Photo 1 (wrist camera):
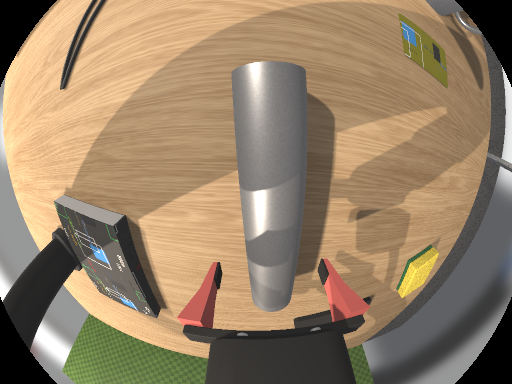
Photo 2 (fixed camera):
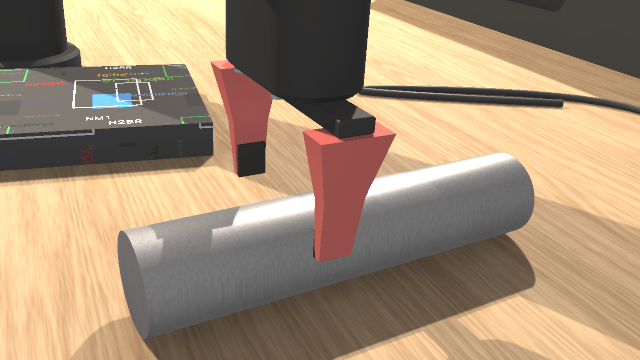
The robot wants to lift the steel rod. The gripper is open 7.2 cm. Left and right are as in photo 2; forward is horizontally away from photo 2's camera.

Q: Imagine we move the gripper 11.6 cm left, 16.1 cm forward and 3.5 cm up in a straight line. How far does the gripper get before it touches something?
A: All the way
